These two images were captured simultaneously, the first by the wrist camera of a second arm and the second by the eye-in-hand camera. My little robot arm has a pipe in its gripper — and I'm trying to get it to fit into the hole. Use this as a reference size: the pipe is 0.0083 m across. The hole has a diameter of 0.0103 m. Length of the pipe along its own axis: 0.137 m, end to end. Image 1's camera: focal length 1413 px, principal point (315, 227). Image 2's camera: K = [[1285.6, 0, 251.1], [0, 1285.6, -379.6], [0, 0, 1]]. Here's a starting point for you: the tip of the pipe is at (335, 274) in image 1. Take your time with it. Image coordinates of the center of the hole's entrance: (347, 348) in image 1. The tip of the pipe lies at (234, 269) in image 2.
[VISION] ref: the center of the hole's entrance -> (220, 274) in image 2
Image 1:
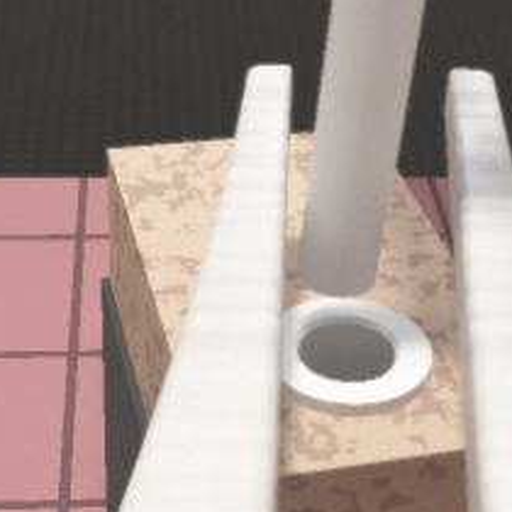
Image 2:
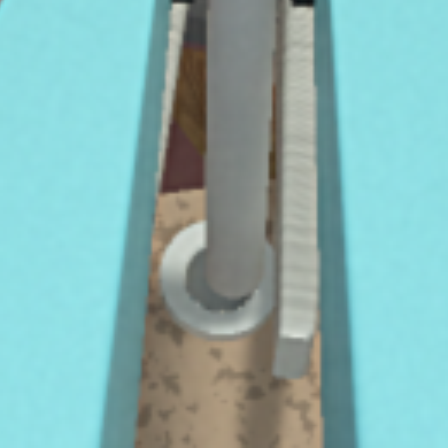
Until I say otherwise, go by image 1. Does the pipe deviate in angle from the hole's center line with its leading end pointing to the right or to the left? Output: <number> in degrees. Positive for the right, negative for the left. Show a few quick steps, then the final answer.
Leading end at (335, 274)
20 mm back along its center line: (362, 104)
If it were straight, that would be at (350, 103)
The difference has a component of 11.7 px to the right
At about 10.42 px/mm, that's 11.7 / 10.42 = 1.1 mm
Its top leans asin(1.1 / 20) = 3° that way, so its leading end points to the left
Answer: -3

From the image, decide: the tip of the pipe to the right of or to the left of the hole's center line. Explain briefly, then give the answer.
Leading end at (335, 274), hole at (347, 348)
Gap along the axis ≈ 6.9 mm
Pushed straight in, it lands at (331, 327)
Its miss has a component of 17.9 px to the left
Scale that way ≈ 9.5 px/mm
Offset = 17.9 / 9.5 = 1.9 mm
Answer: Left

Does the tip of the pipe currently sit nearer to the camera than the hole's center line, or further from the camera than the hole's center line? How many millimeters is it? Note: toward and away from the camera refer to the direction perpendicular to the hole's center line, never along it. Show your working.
Image 1: leading end at (335, 274), hole at (347, 348)
Image 2: leading end at (234, 269), hole at (220, 274)
Let g be the gap along the axis, d the offset away from image 1's camera, and s the offset to the right in image 1
s ≈ -1.9 mm
In image 1 it looks 7.5 mm out along the axis: 0.79 g + 0.61 d = 7.5
In image 2 it looks 0.8 mm out along the axis: 0.54 g - 0.84 d + 0.03 s = 0.8
Solving: g = 6.9 mm, d = 3.4 mm
Answer: 3.4 mm further
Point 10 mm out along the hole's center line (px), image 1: (354, 269)
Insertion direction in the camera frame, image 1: [-0.06, 0.84, 0.54]
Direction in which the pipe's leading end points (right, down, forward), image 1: [-0.12, 0.83, 0.54]
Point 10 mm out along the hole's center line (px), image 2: (225, 232)
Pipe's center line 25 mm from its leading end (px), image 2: (237, 154)
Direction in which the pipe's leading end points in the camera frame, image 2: [-0.03, 0.86, 0.51]
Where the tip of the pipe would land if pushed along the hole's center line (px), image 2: (230, 298)
